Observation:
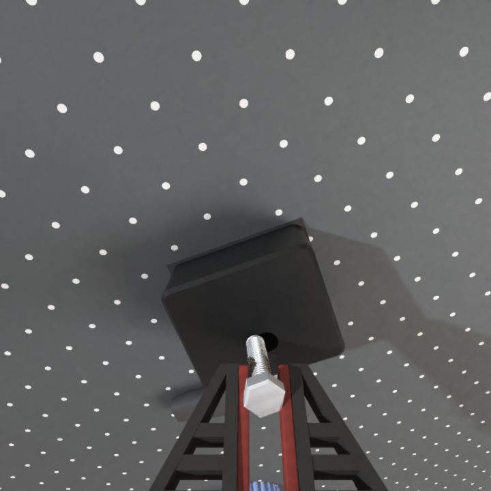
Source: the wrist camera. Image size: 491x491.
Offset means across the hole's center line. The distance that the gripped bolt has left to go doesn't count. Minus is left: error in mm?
-3.1 mm
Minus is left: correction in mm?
3.1 mm
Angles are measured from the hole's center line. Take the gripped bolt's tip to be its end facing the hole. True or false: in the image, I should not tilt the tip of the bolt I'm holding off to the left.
True
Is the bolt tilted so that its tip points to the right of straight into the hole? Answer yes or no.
no
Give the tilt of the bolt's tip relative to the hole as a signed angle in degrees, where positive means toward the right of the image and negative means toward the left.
-4°
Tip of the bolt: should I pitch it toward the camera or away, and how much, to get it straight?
Toward, 6°
